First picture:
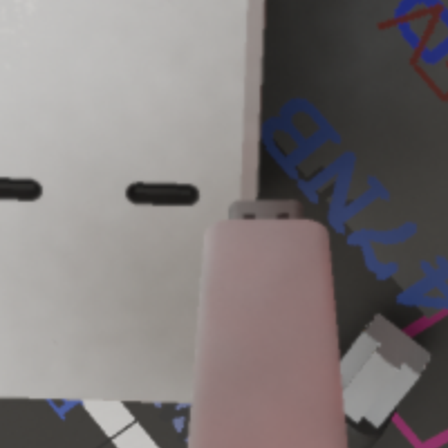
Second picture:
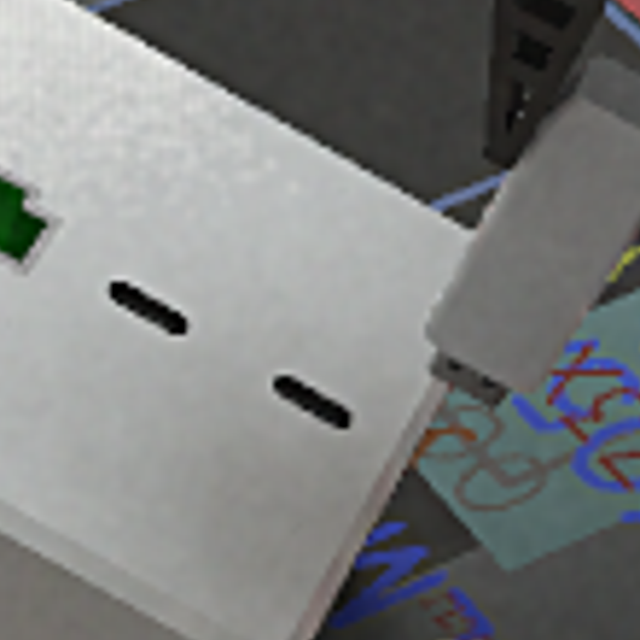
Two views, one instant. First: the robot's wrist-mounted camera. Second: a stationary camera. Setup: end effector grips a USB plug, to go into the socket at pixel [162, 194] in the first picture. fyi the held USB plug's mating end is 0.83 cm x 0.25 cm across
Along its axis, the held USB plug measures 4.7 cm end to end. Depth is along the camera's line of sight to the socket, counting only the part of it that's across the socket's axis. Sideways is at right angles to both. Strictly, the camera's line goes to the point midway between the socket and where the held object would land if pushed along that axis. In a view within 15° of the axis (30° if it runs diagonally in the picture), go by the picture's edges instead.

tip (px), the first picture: [266, 207]
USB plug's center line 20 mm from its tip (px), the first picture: [266, 331]
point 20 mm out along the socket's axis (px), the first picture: [145, 290]
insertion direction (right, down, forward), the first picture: [0.00, -0.37, 0.93]
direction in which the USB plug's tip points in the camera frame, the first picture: [-0.01, -0.45, 0.89]
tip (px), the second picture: [464, 383]
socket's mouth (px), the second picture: [312, 401]
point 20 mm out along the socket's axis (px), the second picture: [379, 276]
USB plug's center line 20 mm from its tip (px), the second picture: [532, 269]
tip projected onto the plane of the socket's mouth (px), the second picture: [432, 438]
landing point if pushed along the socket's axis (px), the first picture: [266, 169]
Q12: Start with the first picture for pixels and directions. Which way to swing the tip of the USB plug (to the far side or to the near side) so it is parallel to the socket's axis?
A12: far side
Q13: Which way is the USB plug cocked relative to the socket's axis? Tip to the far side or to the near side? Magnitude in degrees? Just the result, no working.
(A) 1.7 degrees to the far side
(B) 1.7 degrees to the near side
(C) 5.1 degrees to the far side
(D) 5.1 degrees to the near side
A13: D
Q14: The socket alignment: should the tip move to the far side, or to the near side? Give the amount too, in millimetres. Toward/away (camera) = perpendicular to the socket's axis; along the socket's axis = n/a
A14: 4.5 mm to the far side
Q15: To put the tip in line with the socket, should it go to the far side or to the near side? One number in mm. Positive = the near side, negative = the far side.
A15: -4.5
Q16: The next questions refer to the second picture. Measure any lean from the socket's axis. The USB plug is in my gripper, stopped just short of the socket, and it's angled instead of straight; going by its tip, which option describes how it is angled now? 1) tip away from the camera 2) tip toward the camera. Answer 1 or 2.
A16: 1
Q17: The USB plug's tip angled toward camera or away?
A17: away
